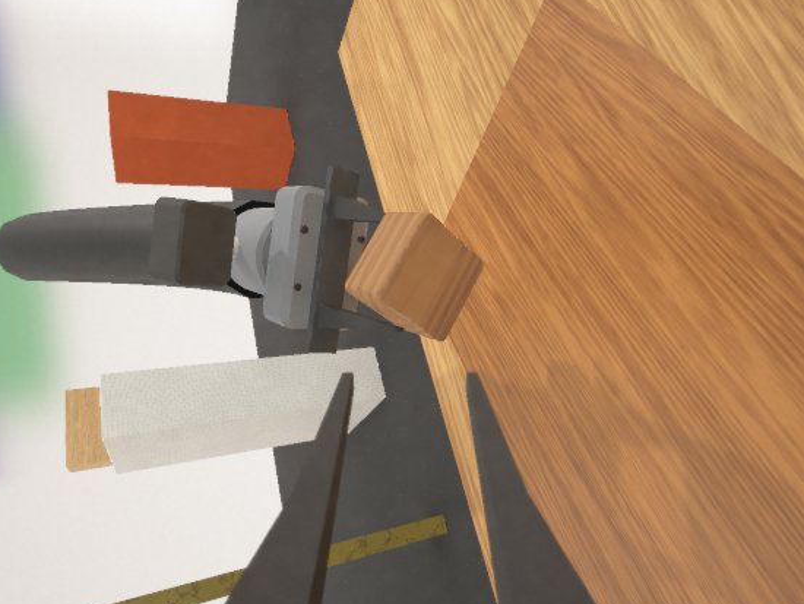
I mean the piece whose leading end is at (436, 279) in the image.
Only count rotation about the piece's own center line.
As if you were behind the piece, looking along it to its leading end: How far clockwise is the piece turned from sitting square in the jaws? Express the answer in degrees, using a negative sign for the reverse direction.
-25
